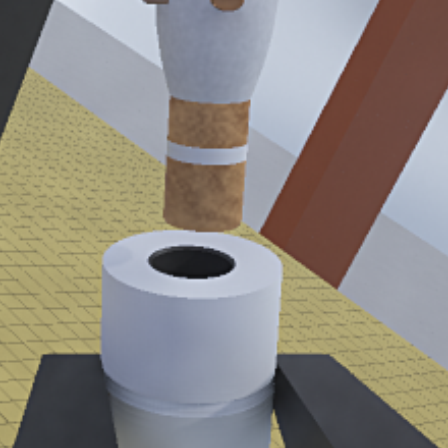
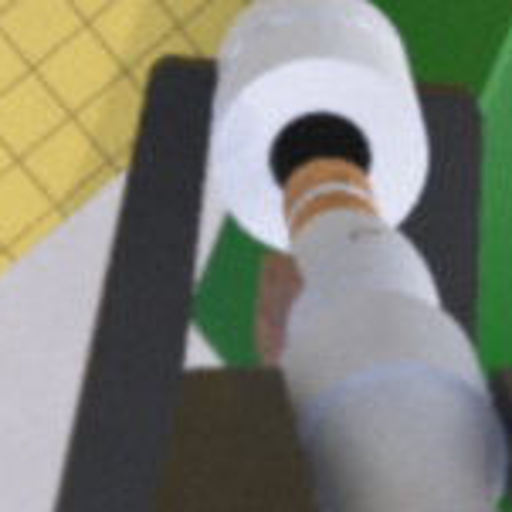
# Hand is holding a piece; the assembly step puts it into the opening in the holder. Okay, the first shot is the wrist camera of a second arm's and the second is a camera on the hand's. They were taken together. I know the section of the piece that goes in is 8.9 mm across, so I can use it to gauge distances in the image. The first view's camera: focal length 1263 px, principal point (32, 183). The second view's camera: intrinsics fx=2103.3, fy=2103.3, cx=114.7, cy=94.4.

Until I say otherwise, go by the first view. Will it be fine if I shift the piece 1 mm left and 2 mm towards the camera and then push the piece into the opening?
No. That move goes the wrong way. Tilt the piece's back end 5° towards the camera, pivoting on its tip. Shift the piece 1 mm left and 2 mm away from the camera. Then push it straight in.
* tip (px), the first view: (201, 221)
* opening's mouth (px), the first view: (191, 261)
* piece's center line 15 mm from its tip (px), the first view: (210, 91)
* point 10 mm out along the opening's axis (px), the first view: (195, 180)
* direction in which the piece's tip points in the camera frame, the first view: [-0.03, 0.97, 0.25]
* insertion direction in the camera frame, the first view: [0.00, 0.95, 0.32]
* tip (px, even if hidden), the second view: (327, 201)
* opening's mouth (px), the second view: (320, 159)
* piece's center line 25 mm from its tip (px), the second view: (354, 300)
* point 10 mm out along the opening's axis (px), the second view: (325, 199)
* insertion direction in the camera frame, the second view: [0.04, -0.35, 0.94]
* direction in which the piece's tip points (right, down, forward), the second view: [0.01, -0.28, 0.96]
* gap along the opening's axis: 6 mm
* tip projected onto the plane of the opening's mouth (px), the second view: (324, 178)
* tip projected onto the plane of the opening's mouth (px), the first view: (199, 268)
